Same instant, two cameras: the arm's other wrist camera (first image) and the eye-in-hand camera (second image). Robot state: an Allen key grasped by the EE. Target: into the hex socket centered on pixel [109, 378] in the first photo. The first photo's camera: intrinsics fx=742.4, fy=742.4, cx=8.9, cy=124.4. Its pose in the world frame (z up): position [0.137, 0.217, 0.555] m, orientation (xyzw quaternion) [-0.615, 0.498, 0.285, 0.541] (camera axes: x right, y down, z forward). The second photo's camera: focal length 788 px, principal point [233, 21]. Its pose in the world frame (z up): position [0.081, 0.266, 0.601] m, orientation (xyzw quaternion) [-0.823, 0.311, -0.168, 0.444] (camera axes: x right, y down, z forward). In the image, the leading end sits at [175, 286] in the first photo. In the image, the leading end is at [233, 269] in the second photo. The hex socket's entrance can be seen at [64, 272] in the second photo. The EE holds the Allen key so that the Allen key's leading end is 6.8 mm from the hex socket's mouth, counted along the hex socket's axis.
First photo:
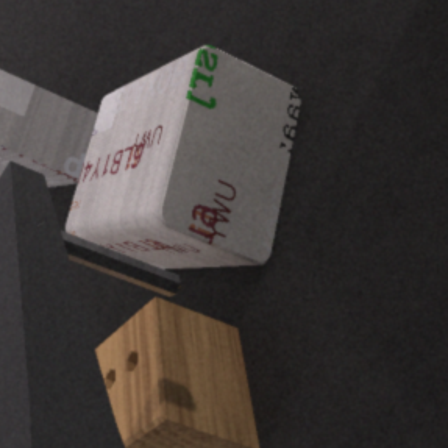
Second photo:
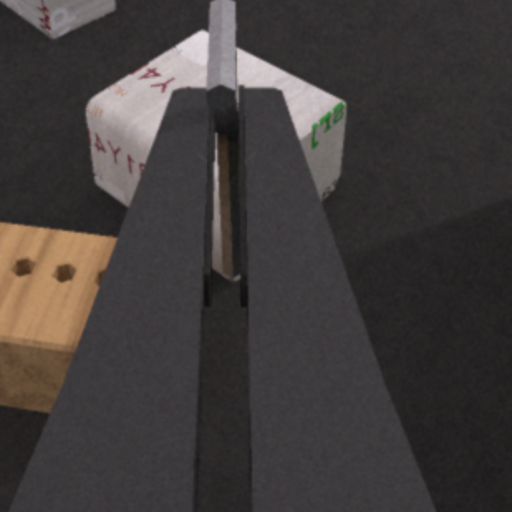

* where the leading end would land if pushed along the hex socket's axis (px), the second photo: [233, 293]
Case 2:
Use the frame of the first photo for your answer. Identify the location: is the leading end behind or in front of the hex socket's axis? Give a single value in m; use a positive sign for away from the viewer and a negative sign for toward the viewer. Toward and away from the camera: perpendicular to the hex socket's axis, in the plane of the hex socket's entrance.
-0.0259
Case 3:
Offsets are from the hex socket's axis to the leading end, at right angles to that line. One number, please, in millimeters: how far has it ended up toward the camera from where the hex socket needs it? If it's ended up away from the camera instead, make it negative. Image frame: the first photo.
+25.9 mm
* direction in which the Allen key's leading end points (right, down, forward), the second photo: [0.03, 0.84, 0.54]
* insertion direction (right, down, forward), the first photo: [0.89, 0.38, 0.25]
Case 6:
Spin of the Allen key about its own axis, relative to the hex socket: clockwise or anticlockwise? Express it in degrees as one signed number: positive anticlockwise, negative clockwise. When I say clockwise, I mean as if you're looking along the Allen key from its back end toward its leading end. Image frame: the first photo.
9
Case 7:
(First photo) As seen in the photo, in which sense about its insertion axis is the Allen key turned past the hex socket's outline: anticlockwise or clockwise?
anticlockwise
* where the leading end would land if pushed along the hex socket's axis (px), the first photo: [206, 298]
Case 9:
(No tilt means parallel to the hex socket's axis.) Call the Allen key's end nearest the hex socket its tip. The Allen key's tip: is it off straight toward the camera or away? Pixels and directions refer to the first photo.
Toward, by 2°.
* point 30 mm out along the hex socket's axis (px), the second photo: [44, 158]
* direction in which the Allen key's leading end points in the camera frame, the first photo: [0.90, 0.37, 0.23]
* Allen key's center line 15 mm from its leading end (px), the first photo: [103, 259]
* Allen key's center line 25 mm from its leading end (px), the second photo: [229, 169]
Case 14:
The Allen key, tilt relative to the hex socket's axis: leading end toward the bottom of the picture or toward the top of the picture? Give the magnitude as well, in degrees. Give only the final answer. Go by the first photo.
up, 1 degree
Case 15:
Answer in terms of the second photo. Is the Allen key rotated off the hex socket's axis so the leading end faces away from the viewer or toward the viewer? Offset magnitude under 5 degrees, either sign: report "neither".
neither
